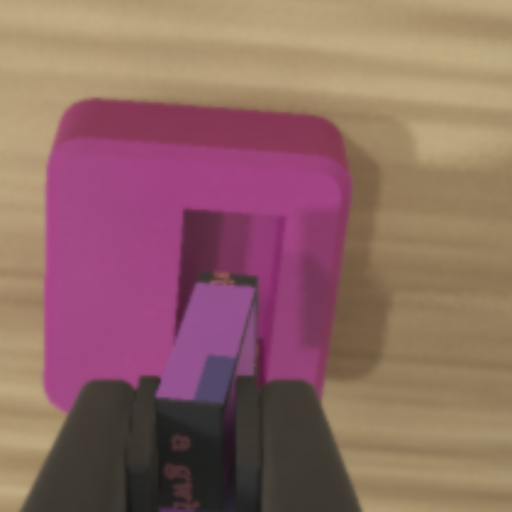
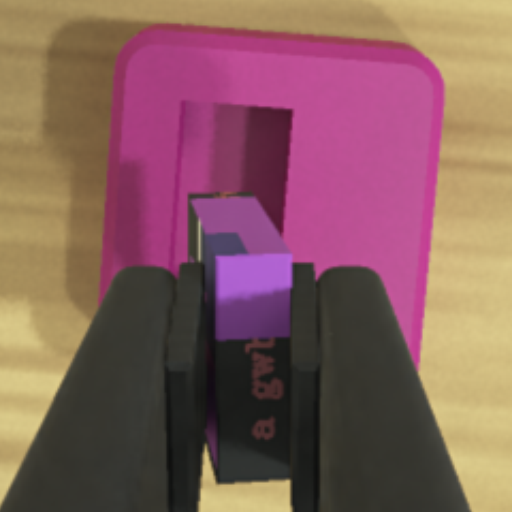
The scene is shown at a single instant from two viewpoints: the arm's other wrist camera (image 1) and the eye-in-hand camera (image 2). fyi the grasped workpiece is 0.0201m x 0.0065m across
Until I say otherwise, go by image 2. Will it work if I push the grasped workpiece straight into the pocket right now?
No. Swing the grasped workpiece's rear end 9° to the left, pivoting on its leading end. Turn it 5° clockwise, as seen from its rear end. Shift the grasped workpiece 4 mm toward the top of the picture. Then guide it straight in.
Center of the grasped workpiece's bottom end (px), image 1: x=229, y=349
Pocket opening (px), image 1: x=226, y=303
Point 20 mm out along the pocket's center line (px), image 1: x=225, y=397
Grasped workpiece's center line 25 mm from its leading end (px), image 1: x=190, y=487
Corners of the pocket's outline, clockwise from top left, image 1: x=183, y=208, x=286, y=216, x=265, y=390, x=170, y=384
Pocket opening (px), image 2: x=228, y=219
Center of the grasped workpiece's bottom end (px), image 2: x=219, y=288
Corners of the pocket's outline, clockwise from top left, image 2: x=180, y=99, x=293, y=108, x=274, y=337, x=164, y=328
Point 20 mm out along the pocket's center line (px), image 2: x=222, y=261
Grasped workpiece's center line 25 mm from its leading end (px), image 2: x=254, y=370
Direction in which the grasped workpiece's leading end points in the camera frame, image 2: [-0.16, -0.15, 0.98]
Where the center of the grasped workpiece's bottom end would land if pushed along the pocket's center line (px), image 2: x=224, y=253
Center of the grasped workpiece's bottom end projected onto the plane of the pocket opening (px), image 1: x=229, y=277
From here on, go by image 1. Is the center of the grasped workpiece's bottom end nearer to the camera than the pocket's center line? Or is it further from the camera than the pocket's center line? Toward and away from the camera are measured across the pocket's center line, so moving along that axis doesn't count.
Nearer
